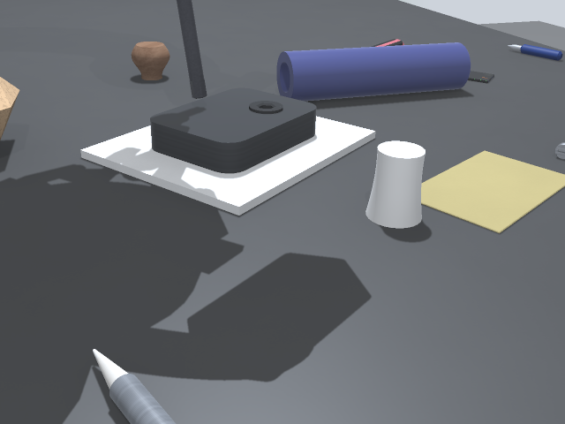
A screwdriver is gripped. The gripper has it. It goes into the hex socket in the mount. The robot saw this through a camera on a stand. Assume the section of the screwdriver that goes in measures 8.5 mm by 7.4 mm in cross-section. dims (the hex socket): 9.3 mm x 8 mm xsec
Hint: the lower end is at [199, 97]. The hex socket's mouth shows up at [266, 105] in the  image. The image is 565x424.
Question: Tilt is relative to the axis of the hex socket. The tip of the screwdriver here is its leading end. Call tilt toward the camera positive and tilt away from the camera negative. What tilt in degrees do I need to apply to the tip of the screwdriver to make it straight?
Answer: -7°
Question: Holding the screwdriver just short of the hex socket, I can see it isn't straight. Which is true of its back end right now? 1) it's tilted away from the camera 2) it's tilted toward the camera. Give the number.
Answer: 1
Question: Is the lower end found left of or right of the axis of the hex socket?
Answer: left
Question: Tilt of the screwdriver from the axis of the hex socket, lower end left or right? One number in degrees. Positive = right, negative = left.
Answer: 8
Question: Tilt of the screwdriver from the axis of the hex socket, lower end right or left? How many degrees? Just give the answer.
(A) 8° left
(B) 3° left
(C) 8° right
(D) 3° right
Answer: C
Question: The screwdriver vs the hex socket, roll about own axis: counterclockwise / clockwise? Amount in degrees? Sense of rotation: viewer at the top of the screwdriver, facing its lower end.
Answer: Can't tell exactly from this view: somewhere between 12° clockwise and 19° counterclockwise. I'd look again from closer, or from another side.
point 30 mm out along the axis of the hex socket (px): [267, 53]
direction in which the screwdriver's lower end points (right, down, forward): [0.12, 0.94, 0.33]
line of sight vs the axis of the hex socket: 72°
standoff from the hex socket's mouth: 4.6 mm
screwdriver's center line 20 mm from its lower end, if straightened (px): [198, 62]
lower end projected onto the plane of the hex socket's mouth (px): [199, 105]
